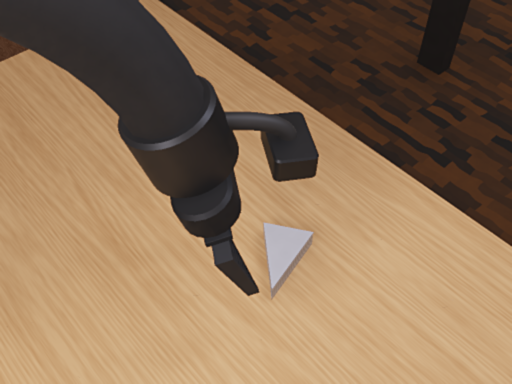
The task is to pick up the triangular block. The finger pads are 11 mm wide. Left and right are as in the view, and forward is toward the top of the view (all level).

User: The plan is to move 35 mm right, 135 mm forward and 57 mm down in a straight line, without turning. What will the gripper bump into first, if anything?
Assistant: Nothing
